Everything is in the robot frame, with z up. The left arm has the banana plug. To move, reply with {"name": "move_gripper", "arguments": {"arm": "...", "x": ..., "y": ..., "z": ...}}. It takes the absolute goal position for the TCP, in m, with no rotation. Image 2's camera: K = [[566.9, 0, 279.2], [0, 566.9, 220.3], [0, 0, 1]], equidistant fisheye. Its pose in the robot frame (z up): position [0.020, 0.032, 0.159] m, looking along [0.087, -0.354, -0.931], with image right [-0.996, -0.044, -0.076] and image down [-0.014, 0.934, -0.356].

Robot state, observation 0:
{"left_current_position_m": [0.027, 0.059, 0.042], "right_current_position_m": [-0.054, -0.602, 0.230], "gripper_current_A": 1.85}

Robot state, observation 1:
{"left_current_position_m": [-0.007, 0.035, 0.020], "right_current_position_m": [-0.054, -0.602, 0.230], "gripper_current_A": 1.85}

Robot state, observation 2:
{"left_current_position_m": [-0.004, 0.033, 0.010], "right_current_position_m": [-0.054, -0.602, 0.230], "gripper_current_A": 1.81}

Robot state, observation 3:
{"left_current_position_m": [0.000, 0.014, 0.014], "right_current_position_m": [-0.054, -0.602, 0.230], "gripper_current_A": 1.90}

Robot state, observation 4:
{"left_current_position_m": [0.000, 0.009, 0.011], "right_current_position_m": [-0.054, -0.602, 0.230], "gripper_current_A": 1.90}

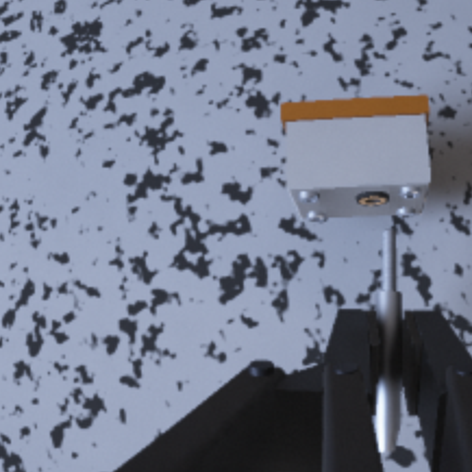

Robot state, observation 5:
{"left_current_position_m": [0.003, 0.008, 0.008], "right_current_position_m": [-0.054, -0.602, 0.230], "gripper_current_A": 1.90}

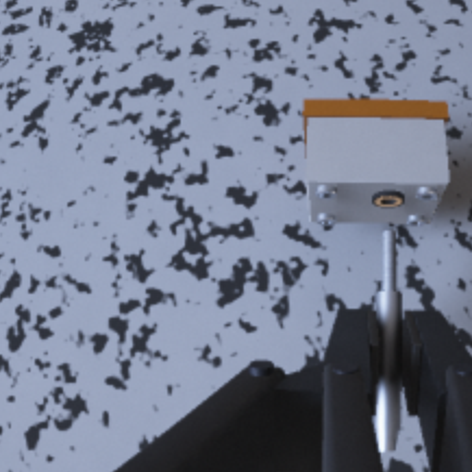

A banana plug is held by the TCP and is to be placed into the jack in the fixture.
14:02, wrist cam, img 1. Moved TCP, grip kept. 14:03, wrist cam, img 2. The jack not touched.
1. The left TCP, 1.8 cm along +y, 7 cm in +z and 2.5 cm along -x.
{"name": "move_gripper", "arguments": {"arm": "left", "x": -0.022, "y": 0.026, "z": 0.078}}
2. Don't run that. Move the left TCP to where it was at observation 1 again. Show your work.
Now at [0.003, 0.008, 0.008]
Move by [-0.010, 0.027, 0.012]
x: 0.003 - 0.010 = -0.007
y: 0.008 + 0.027 = 0.035
z: 0.008 + 0.012 = 0.020
=> {"name": "move_gripper", "arguments": {"arm": "left", "x": -0.007, "y": 0.035, "z": 0.020}}
